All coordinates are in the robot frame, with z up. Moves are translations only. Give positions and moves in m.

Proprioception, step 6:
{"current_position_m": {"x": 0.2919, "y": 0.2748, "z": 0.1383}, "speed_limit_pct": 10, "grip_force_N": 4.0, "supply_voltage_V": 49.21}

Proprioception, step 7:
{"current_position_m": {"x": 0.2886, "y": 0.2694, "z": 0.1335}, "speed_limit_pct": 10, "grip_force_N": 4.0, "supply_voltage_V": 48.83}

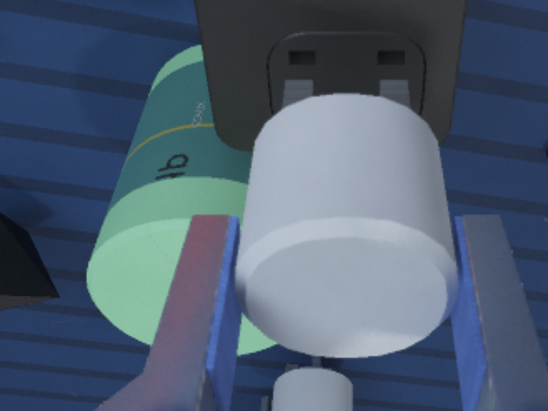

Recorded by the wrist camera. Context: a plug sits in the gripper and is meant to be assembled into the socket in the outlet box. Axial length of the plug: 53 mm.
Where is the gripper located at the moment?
{"x": 0.2886, "y": 0.2694, "z": 0.1335}
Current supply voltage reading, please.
48.83 V
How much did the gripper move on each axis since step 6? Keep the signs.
{"x": -0.0033, "y": -0.0054, "z": -0.0048}
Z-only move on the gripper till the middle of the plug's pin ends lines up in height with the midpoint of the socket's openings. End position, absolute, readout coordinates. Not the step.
{"x": 0.2886, "y": 0.2694, "z": 0.1227}
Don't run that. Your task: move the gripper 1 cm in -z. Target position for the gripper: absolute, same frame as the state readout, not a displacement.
{"x": 0.2886, "y": 0.2694, "z": 0.1235}
